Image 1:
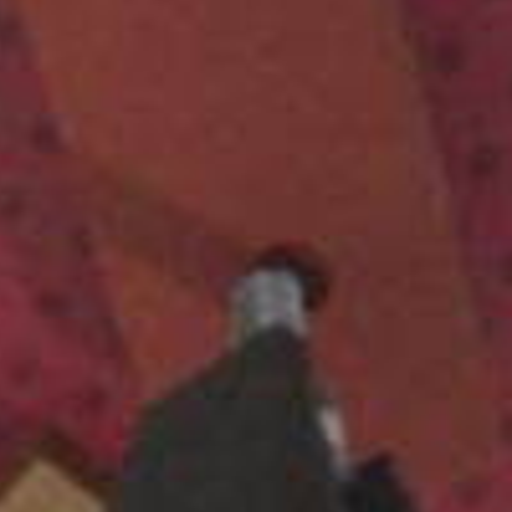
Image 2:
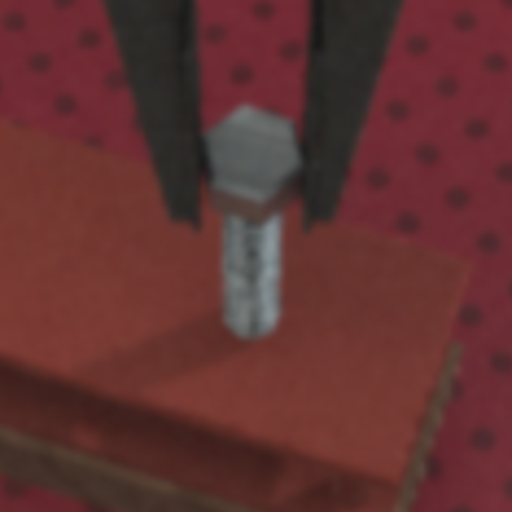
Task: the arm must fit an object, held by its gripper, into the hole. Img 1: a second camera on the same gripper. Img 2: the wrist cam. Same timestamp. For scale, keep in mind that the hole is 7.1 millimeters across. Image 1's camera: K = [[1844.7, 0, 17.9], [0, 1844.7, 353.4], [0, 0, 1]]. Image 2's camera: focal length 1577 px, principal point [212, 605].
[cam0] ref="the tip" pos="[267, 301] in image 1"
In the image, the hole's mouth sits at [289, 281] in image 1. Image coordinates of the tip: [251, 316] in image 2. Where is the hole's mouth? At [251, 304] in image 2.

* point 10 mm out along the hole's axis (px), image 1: [293, 324]
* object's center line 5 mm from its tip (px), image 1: [268, 323]
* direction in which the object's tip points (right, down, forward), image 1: [0.10, -0.38, 0.92]
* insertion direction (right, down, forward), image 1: [0.10, -0.38, 0.92]
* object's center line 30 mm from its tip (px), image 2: [252, 162]
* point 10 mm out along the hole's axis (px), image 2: [251, 259]
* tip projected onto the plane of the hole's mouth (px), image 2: [251, 322]
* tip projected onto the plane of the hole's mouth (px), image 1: [266, 295]
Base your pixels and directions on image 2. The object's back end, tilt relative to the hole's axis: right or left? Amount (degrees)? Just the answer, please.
0°
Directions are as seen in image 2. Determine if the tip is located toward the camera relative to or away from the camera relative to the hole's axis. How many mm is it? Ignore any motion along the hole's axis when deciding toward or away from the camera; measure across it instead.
toward, 2.3 mm
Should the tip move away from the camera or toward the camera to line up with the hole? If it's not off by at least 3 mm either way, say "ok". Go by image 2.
ok
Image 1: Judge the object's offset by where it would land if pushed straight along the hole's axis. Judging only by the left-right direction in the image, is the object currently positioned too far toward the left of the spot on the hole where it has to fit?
Yes
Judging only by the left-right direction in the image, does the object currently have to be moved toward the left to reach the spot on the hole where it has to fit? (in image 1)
No
